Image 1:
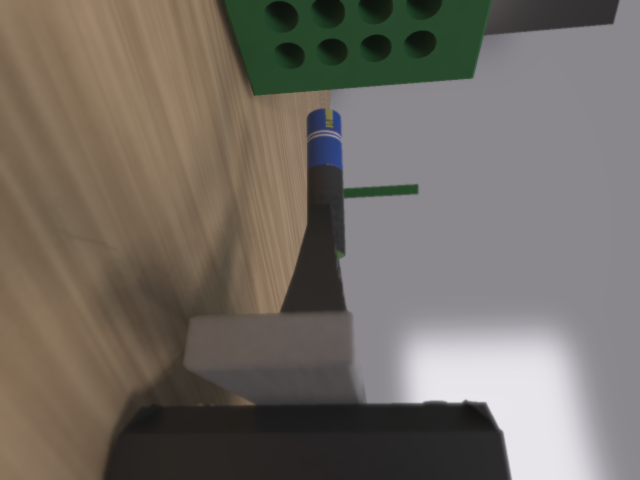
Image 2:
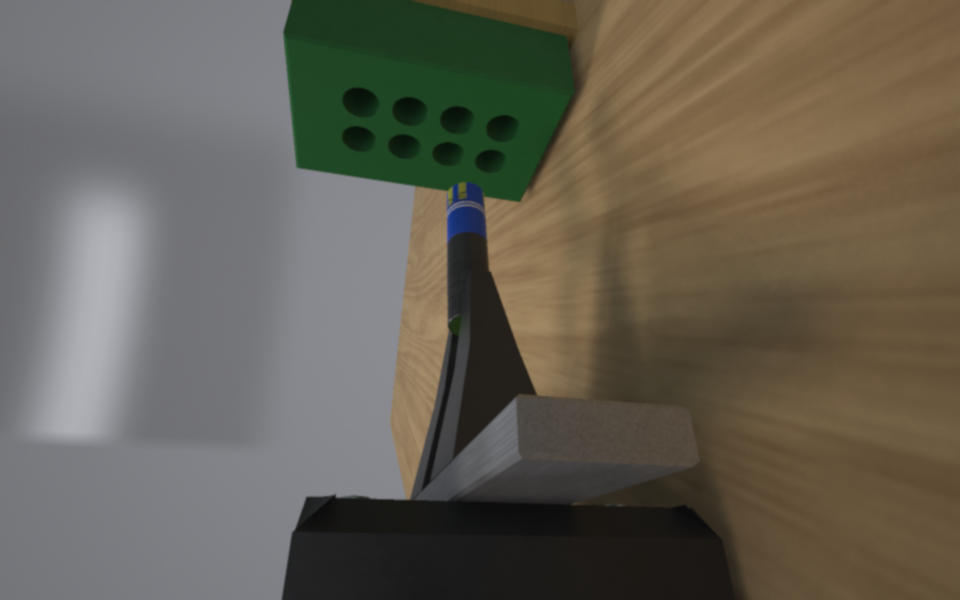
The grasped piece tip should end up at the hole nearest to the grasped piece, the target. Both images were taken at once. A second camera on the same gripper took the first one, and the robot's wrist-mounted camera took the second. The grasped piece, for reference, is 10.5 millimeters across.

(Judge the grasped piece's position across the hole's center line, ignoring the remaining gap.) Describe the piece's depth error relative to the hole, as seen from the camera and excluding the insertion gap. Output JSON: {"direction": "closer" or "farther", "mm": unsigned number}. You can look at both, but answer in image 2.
{"direction": "farther", "mm": 0.6}

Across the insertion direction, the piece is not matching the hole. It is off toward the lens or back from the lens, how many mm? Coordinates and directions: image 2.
Back from the lens, 0.6 mm.

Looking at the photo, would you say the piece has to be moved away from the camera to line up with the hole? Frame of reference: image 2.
No

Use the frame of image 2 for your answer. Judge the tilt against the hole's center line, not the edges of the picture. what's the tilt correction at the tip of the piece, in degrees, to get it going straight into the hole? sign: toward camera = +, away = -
+8°

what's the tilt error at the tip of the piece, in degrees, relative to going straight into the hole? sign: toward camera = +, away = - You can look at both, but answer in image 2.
-8°

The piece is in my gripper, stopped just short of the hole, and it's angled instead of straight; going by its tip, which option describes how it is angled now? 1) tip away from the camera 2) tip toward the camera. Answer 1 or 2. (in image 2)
1

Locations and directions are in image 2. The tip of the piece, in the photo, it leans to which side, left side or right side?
left

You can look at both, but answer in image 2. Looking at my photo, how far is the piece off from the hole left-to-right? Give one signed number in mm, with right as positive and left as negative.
+2.6 mm

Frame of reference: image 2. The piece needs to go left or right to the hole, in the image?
Left
